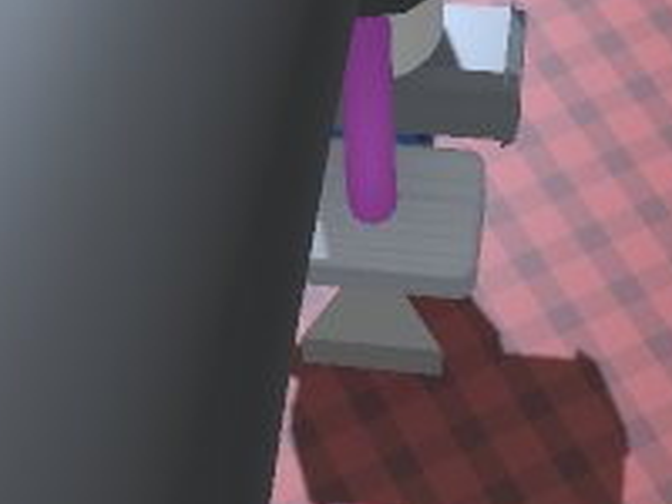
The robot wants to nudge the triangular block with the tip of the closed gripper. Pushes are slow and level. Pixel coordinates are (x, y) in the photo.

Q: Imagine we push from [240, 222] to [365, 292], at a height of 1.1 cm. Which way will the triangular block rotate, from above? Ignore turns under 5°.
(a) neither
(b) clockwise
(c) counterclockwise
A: b
